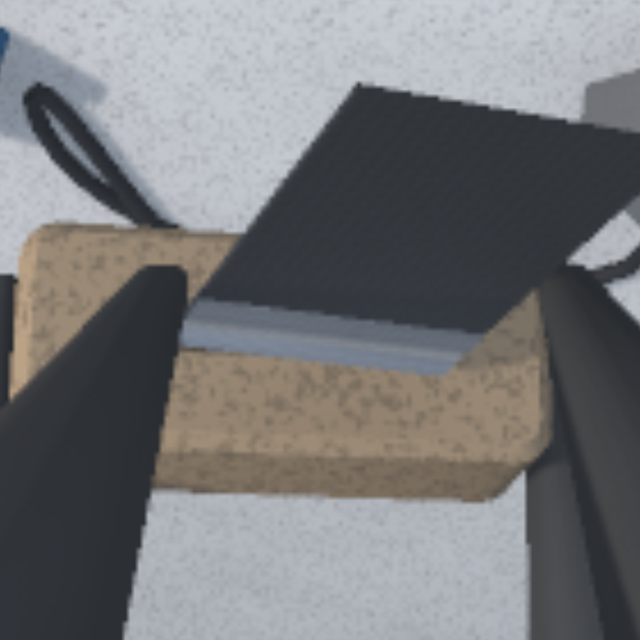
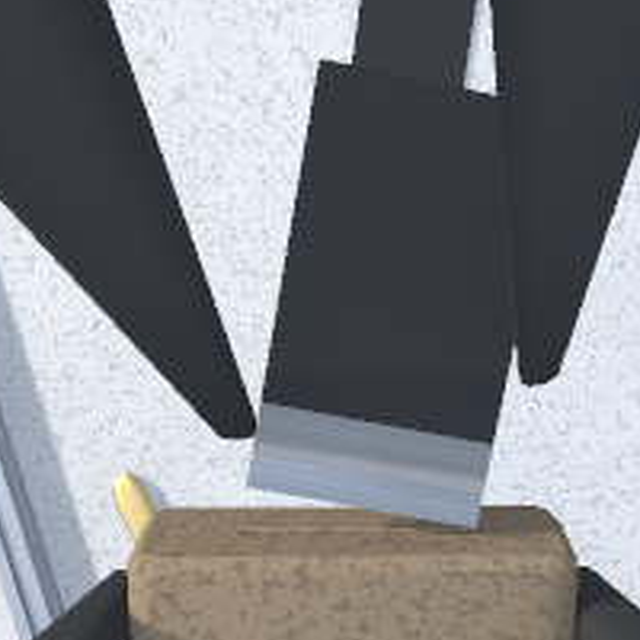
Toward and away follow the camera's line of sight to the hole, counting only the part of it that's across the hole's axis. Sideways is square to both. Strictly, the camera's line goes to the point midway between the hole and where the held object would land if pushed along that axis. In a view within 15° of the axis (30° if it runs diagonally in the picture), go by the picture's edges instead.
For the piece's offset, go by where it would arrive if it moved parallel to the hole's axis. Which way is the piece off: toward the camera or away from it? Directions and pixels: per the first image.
Toward the camera, 2 mm.

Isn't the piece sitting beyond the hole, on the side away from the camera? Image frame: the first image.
No

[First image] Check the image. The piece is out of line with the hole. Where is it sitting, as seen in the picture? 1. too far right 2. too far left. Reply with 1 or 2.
1

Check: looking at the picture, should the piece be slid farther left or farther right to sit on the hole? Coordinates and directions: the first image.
Farther left

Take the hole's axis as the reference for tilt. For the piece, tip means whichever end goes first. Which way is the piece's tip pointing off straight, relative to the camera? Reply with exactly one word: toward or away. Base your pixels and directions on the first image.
toward

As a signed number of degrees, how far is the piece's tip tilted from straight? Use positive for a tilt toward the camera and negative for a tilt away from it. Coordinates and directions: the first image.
+8°

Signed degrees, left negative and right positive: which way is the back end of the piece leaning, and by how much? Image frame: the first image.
+8°

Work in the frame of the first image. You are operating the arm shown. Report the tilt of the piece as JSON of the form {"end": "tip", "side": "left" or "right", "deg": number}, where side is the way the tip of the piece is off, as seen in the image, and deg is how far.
{"end": "tip", "side": "left", "deg": 8}
